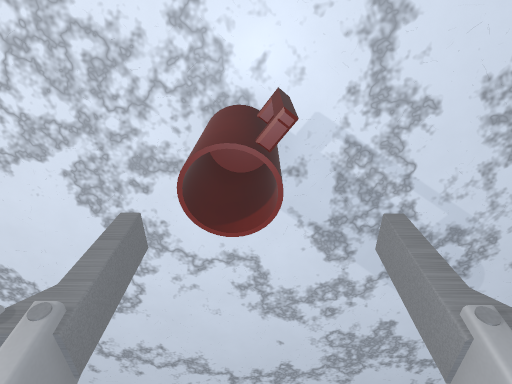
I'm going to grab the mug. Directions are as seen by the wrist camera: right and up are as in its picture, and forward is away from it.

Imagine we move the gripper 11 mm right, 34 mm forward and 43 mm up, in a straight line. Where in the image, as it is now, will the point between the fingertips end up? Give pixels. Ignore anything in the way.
(282, 131)

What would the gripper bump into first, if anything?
Nothing

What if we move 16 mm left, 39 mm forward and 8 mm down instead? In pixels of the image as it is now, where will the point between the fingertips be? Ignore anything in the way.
(227, 237)

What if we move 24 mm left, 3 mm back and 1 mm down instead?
(193, 236)

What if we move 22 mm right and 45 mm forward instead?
(302, 219)

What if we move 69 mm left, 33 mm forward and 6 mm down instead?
(112, 234)
